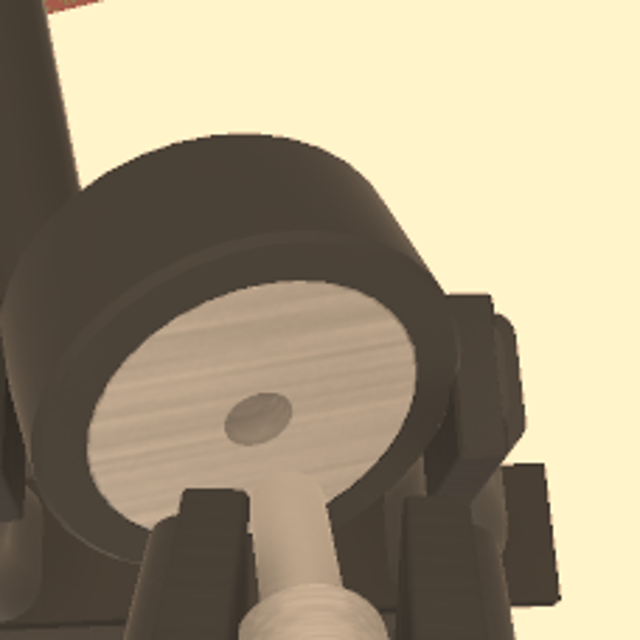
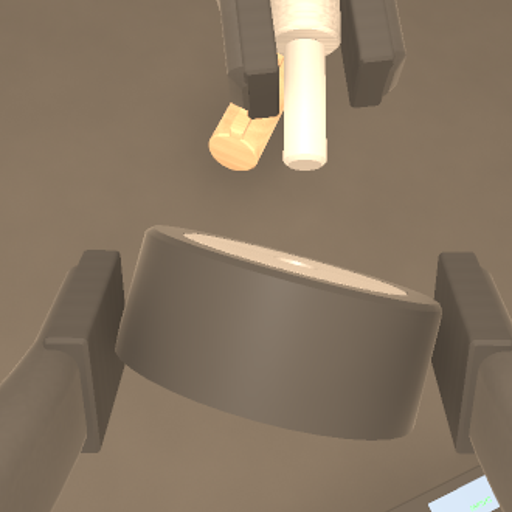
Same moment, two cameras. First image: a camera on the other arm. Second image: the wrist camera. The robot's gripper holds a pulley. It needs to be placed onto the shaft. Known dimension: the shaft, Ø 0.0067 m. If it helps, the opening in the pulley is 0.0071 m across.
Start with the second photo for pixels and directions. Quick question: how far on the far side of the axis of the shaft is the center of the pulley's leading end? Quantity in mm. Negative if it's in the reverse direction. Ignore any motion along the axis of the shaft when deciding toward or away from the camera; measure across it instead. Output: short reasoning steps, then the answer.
The second photo: leading end at [295, 262], shaft at [304, 165]
The first photo: leading end at [258, 419], shaft at [286, 499]
Let g be the gap along the axis, d the offset away from the second photo's camera, and s the offset to the right in the second photo
s ≈ -1.5 mm
In the second photo it looks 14.4 mm out along the axis: 0.95 g + 0.32 d = 14.4
In the first photo it looks 8.2 mm out along the axis: 0.53 g + 0.83 d - 0.15 s = 8.2
Solving: g = 15.2 mm, d = -0.1 mm
Answer: -0.1

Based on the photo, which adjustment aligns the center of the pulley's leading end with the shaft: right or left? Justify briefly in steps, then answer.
Leading end at [295, 262], shaft at [304, 165]
Gap along the axis ≈ 15.3 mm
Pushed straight on, it lands at [295, 164]
Its miss has a component of 9.6 px left
Scale that way ≈ 6.47 px/mm
Offset = 9.6 / 6.47 = 1.5 mm
Answer: right

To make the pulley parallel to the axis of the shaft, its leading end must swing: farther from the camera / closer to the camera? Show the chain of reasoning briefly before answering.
If it were straight, the pulley would be seen about 79° from end-on
It's seen about 94° from end-on
Its rear end leans 94 - 79 = 15° farther from the camera, so its leading end points closer to the camera
Answer: farther

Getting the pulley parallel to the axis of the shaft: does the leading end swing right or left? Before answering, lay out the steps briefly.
Leading end at [295, 262]
10 mm back along its center line: [277, 328]
If it were straight, that would be at [295, 331]
The difference has a component of 17.5 px left
At about 6.87 px/mm, that's 17.5 / 6.87 = 2.5 mm
Its rear end leans asin(2.5 / 10) = 14° that way, so its leading end points right
Answer: left
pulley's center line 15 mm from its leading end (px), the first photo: [215, 325]
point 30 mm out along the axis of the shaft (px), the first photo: [263, 354]
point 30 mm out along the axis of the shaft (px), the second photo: [305, 365]
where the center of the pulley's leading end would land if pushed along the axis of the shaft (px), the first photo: [269, 500]

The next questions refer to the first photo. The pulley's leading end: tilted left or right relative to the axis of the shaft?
right
